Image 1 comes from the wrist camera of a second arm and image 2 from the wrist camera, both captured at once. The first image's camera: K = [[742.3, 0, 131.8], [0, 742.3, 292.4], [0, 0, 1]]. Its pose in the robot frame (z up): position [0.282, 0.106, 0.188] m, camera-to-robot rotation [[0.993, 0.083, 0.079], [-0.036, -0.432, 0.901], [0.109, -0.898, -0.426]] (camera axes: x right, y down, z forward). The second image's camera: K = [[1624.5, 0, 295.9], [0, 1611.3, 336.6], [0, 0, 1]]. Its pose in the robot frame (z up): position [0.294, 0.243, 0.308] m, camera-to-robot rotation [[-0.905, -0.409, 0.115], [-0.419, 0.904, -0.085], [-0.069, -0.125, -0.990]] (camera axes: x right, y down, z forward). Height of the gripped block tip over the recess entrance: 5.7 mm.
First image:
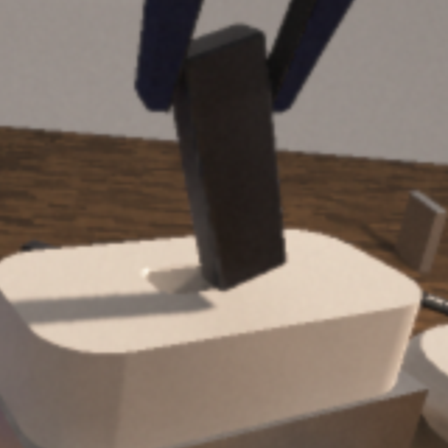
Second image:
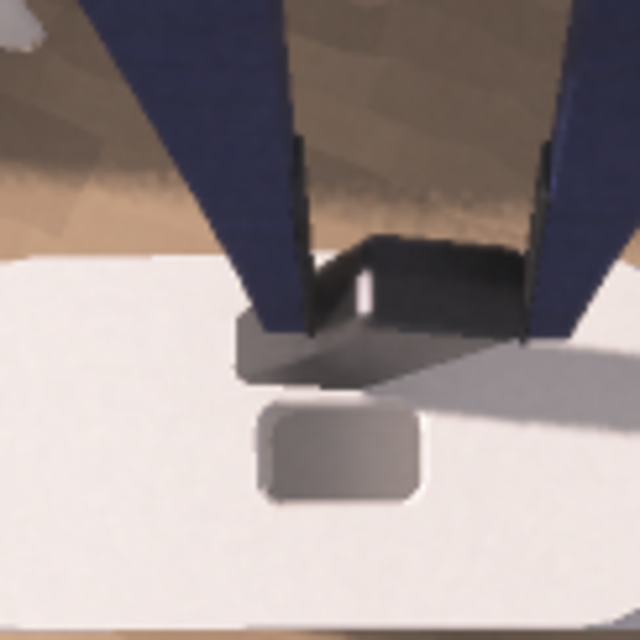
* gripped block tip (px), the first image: (244, 270)
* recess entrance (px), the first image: (191, 277)
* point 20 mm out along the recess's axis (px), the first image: (206, 178)
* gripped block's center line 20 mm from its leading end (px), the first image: (231, 173)
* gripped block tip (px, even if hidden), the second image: (300, 351)
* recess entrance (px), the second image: (341, 451)
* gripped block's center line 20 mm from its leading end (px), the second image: (360, 324)
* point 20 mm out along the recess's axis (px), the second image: (333, 440)
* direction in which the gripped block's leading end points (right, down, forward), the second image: [-0.28, 0.13, 0.95]
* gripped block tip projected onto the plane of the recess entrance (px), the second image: (304, 356)
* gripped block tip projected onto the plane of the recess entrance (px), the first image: (239, 298)
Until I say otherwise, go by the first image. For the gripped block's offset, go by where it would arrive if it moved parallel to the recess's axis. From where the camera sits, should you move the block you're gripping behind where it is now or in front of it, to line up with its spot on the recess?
Behind
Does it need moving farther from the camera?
Yes.
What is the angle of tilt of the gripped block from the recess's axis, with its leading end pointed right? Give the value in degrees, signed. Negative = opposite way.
16
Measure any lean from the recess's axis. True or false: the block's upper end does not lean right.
true
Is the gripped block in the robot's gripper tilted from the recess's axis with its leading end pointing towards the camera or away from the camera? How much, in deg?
13° away
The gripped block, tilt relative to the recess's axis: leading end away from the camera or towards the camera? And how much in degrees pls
13° away
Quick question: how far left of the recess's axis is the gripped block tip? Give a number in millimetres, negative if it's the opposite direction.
-9.6
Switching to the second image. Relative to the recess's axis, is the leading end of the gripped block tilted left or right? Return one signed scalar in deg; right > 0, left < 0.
-20
